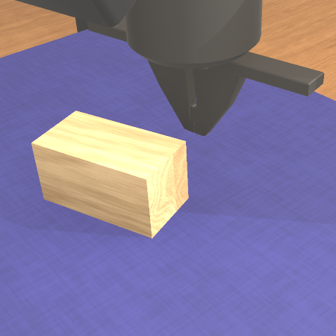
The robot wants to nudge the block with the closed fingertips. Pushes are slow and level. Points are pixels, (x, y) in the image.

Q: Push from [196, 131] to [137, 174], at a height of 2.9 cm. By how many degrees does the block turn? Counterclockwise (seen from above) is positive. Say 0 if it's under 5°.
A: -39
